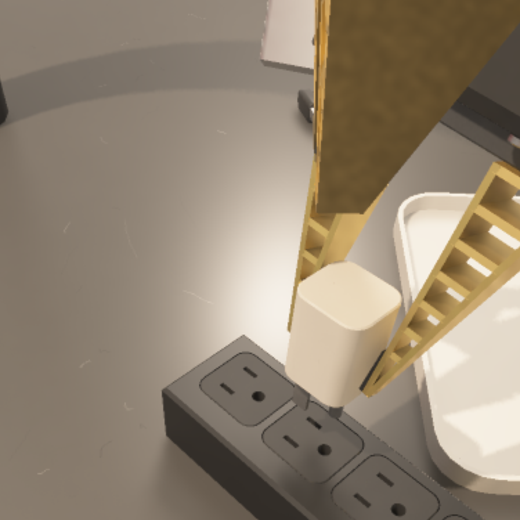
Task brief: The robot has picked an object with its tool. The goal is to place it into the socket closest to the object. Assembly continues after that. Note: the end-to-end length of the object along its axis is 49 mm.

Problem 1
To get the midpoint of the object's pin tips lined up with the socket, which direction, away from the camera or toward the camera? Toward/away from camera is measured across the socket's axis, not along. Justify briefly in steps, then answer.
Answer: Lower end at (322, 404), socket at (312, 440)
Gap along the axis ≈ 14.8 mm
Pushed straight in, it lands at (316, 429)
Its miss has a component of 11.0 px away from the camera
Scale that way ≈ 2.14 px/mm
Offset = 11.0 / 2.14 = 5.1 mm
Final answer: Toward
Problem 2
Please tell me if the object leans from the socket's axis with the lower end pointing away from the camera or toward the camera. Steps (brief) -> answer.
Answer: Lower end at (322, 404)
30 mm back along its center line: (337, 342)
If it were straight, that would be at (337, 344)
The difference has a component of 2.3 px away from the camera
At about 2.29 px/mm, that's 2.3 / 2.29 = 1.0 mm
Its back end leans asin(1.0 / 30) = 2° that way, so its lower end points toward the camera
Final answer: Toward
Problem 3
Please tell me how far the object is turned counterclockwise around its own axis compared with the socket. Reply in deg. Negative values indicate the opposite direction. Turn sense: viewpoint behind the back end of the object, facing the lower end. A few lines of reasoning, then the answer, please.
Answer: Across its lower end, its midline runs from (305, 391) to (339, 418)
Matched to the socket, that would run from (305, 391) to (339, 418)
So it's rolled about 0°
Final answer: 0
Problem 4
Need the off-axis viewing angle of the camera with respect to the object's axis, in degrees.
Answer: 42
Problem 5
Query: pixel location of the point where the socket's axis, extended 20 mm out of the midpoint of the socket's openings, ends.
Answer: (321, 406)
